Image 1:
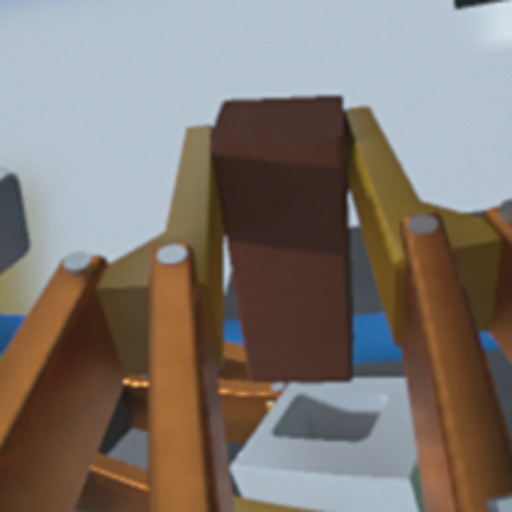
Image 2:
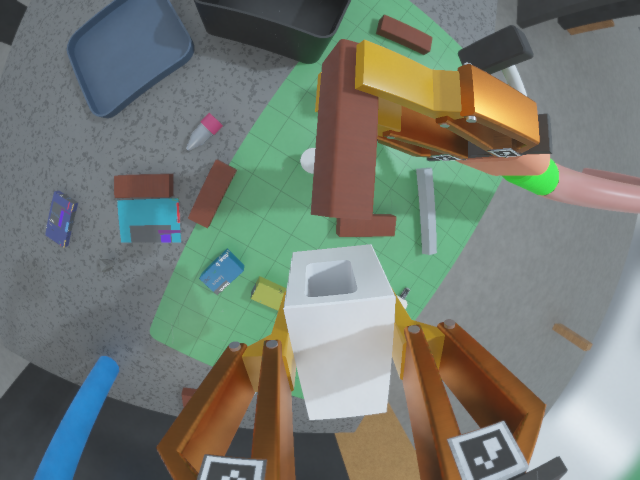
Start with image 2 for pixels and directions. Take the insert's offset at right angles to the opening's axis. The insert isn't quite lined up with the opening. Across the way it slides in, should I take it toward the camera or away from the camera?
toward
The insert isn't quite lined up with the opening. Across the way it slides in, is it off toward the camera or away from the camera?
away
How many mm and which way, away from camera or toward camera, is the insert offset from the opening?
2.0 mm away from the camera.
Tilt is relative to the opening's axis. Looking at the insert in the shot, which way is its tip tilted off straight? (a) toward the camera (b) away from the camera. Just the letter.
a
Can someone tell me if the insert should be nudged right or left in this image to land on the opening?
It should be nudged left.
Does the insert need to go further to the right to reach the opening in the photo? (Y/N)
N
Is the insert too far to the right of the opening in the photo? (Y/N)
Y
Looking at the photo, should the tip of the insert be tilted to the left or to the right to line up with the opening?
To the right.
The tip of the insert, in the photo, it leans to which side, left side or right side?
left
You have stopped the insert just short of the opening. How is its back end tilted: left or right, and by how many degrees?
Right, 9°
